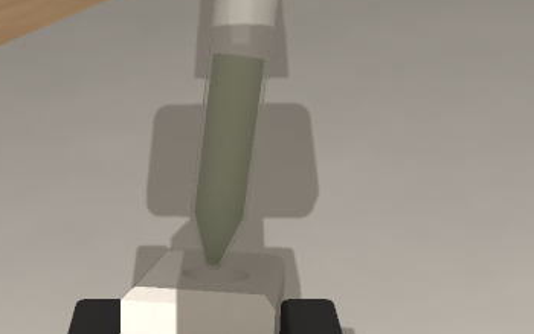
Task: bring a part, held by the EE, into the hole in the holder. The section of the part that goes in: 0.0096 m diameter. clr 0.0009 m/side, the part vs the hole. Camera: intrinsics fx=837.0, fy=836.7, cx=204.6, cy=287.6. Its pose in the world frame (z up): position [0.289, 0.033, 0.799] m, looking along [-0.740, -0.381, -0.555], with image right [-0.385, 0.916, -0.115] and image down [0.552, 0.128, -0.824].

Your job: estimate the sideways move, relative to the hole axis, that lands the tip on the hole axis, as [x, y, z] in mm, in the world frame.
[2.4, 1.9, 0.9]

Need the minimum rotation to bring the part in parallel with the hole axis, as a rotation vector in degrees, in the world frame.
[6, -2, 2]

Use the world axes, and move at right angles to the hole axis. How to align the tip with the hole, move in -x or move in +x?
+x

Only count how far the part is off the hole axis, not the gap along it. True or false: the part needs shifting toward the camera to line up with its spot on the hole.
True

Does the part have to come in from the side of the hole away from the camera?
Yes

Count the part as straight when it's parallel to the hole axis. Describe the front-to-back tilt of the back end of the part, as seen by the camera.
Leaning toward the camera

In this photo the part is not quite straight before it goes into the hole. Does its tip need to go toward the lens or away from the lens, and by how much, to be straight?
Toward the lens, 3.8°

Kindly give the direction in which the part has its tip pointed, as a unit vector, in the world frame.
[0.34, -0.11, -0.94]

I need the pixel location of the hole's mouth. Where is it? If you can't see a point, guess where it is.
(216, 274)

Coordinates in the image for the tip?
(211, 268)

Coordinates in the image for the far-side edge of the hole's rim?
(216, 266)

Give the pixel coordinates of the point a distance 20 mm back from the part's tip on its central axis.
(226, 150)

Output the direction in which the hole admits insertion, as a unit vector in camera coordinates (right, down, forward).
[-0.03, 0.97, 0.25]

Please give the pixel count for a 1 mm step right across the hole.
6.0

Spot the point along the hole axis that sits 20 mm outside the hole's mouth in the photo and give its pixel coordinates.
(220, 152)

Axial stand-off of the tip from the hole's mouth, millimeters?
0.3 mm

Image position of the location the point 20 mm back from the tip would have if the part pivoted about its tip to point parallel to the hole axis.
(216, 149)

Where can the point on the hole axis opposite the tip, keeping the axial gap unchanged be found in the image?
(216, 272)

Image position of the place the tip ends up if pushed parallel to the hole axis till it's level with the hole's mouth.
(211, 269)
